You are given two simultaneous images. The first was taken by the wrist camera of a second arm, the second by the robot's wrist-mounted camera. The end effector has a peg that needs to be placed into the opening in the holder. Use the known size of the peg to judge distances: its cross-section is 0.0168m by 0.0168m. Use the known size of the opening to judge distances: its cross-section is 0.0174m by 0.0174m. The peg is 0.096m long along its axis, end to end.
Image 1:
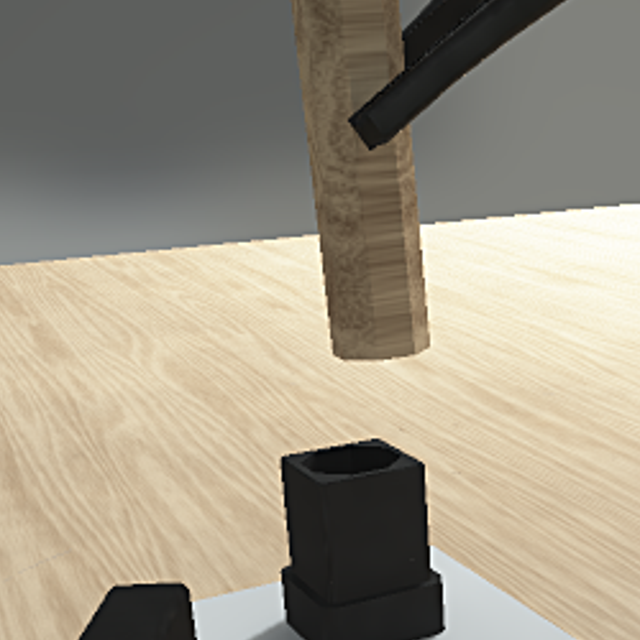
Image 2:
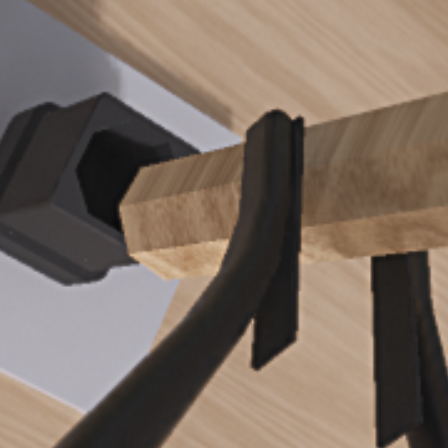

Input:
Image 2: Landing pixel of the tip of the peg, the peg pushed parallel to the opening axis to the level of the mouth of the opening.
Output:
(117, 230)

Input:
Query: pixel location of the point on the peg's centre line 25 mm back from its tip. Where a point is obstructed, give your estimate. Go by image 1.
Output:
(367, 213)

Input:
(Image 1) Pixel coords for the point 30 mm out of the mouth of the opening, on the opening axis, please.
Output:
(337, 298)

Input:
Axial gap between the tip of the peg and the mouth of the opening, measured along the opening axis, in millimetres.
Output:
19.0 mm

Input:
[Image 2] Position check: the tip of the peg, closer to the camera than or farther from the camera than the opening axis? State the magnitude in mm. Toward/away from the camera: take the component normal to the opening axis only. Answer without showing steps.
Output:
4.1 mm closer

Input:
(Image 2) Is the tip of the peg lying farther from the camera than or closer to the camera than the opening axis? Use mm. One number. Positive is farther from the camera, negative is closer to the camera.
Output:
-4.1

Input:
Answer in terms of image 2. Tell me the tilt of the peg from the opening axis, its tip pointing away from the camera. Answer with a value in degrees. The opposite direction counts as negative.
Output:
-2

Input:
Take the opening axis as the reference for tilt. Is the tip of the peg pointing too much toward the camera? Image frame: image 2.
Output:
Yes

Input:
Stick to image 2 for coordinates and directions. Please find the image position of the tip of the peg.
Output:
(173, 219)

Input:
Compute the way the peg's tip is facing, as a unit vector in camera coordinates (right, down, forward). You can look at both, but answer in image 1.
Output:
[0.07, 0.94, 0.34]

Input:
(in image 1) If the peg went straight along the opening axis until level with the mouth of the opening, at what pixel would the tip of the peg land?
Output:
(388, 449)

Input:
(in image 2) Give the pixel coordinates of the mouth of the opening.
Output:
(129, 177)

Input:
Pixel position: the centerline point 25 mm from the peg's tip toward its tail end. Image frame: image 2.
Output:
(266, 202)

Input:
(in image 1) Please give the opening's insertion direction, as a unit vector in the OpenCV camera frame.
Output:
[0.04, 0.93, 0.35]

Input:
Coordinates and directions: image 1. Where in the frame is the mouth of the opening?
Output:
(351, 459)

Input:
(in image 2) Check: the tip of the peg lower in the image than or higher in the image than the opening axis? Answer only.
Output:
Lower

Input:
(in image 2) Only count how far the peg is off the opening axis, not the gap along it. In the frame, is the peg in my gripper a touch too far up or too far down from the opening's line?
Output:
down

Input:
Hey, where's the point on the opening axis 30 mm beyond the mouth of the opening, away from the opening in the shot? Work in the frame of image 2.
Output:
(221, 153)

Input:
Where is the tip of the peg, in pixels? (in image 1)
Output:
(381, 350)

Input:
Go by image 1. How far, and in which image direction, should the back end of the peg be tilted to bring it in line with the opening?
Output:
2° to the right
